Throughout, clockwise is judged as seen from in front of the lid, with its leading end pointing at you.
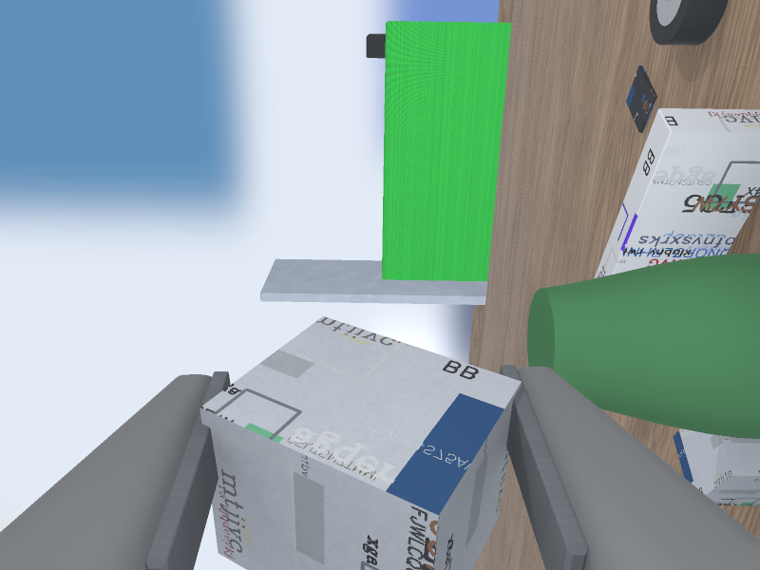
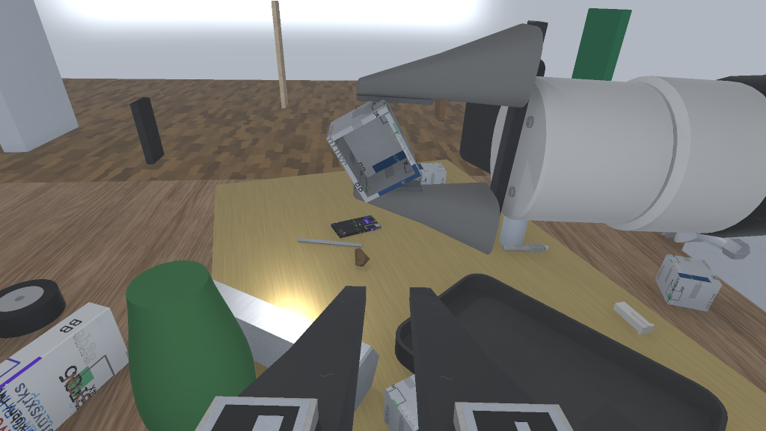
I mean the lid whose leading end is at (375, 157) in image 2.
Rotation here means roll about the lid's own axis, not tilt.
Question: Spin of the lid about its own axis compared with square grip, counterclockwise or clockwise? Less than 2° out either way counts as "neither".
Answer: counterclockwise

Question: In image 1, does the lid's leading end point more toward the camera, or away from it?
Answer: away

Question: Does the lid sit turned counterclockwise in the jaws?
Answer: yes
